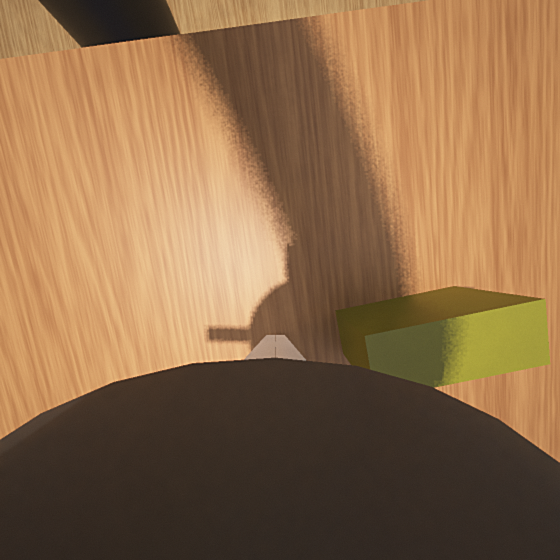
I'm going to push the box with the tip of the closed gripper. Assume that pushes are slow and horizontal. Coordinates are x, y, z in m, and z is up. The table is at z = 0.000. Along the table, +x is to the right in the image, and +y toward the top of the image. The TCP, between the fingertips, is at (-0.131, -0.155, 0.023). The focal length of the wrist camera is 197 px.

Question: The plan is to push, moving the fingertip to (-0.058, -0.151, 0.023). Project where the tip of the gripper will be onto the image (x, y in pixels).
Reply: (391, 333)

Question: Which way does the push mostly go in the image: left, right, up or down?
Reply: right

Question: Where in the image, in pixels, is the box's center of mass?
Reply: (422, 332)

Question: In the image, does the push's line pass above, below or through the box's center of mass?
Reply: Through it

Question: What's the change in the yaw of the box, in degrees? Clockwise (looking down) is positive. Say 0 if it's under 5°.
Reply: 0

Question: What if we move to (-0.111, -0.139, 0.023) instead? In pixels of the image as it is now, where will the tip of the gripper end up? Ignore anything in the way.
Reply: (306, 315)

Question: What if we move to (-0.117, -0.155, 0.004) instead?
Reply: (294, 329)
